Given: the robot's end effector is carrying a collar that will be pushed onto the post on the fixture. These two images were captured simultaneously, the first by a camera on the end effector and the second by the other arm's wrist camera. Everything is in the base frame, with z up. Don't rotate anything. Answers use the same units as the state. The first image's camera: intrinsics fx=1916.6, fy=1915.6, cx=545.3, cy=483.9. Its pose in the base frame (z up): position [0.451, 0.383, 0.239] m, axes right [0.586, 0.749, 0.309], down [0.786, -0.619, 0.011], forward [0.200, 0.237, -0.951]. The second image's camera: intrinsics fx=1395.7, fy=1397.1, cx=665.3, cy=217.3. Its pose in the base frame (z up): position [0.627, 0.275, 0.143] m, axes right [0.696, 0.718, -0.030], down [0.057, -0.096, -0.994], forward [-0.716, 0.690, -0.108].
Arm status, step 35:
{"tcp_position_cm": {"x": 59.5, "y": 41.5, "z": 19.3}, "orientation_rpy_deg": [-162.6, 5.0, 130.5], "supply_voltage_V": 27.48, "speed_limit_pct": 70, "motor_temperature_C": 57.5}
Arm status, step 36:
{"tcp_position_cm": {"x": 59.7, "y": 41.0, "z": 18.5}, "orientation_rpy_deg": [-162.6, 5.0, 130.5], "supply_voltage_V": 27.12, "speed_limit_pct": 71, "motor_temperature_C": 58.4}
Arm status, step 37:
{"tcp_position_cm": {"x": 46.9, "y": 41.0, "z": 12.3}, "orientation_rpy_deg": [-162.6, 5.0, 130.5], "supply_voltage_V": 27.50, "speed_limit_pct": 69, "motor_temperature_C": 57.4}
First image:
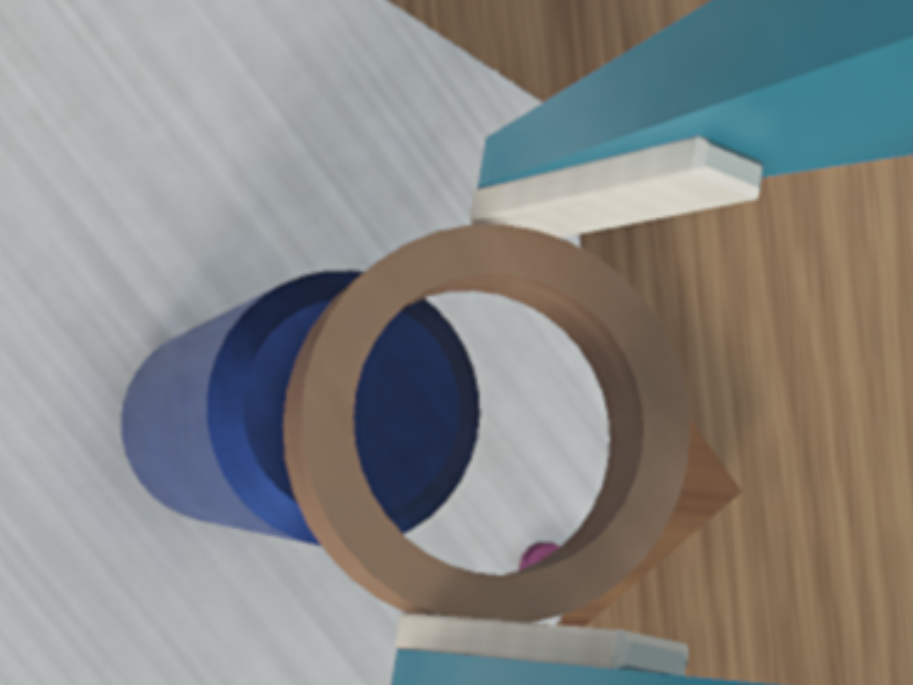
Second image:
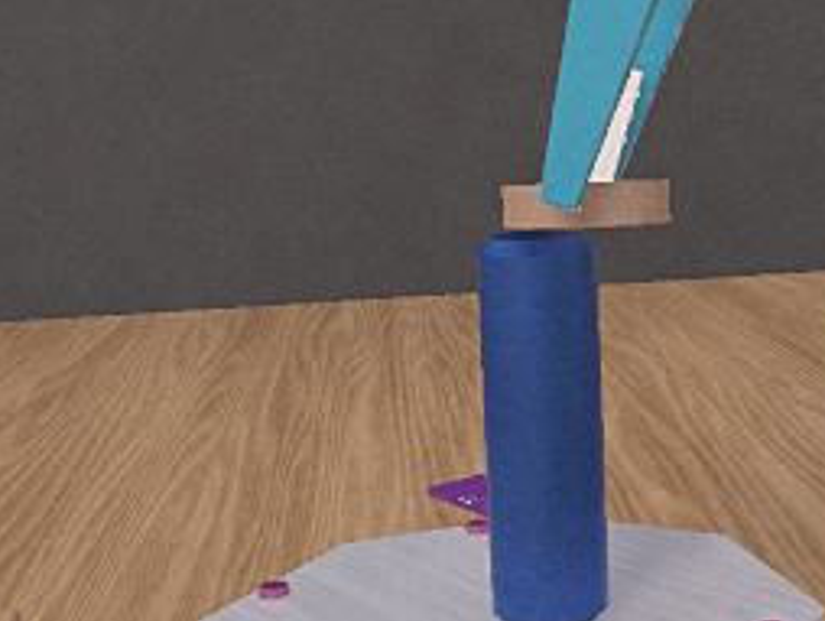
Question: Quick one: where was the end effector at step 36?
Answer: {"x": 59.7, "y": 41.0, "z": 18.5}
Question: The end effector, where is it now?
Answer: {"x": 46.9, "y": 41.0, "z": 12.3}
